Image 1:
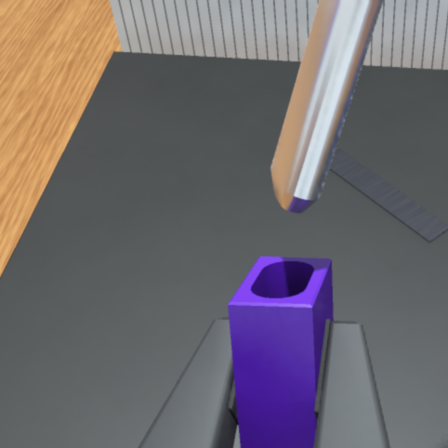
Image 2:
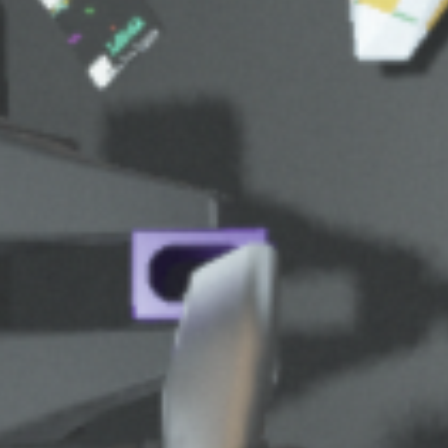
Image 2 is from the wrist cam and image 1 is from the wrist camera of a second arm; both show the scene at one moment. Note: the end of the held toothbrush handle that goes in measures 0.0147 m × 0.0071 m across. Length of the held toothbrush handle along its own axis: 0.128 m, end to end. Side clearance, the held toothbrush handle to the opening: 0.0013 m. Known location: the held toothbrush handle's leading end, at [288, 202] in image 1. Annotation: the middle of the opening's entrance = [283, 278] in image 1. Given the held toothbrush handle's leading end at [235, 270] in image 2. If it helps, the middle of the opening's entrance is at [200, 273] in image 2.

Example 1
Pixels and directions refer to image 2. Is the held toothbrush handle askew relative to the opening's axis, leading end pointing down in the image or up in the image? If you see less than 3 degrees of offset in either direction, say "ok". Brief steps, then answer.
Leading end at [235, 270]
50 mm back along its center line: [221, 377]
If it were straight, that would be at [224, 237]
The difference has a component of 138.9 px down in the image
At about 8.55 px/mm, that's 138.9 / 8.55 = 16.2 mm
Its rear end leans asin(16.2 / 50) = 19° that way, so its leading end points up in the image
So: Up

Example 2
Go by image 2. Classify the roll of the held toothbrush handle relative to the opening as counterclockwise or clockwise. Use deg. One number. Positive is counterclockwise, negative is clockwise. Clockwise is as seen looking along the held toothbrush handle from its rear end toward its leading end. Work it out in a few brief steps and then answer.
Across its leading end, its midline runs from [210, 283] to [260, 257]
Matched to the opening, that would run from [206, 270] to [264, 270]
So it's rolled about 27° counterclockwise
So: +27
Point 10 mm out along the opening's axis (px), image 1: [280, 226]
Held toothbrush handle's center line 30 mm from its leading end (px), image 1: [338, 40]
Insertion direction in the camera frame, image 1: [-0.02, 0.93, 0.38]
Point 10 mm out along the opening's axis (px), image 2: [196, 268]
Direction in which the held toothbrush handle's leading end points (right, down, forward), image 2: [0.00, -0.37, 0.93]
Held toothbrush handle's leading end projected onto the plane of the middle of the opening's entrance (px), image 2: [237, 276]
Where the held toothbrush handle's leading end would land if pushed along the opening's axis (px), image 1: [292, 266]

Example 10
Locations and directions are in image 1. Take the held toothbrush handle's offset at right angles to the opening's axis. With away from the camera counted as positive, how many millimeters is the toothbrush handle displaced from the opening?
5.8 mm

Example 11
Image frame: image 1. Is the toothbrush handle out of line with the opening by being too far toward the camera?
No
